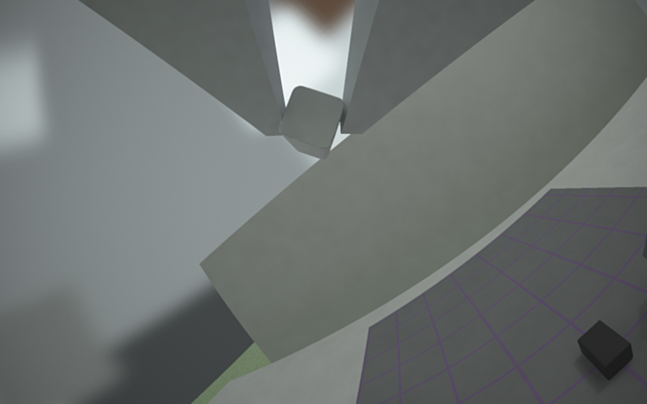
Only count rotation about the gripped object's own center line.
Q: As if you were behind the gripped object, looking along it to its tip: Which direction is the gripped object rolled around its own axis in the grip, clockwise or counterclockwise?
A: clockwise

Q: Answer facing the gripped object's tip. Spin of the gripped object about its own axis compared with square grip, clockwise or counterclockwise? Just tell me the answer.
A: counterclockwise

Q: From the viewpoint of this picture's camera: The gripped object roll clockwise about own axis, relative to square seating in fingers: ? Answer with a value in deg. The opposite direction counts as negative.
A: 21
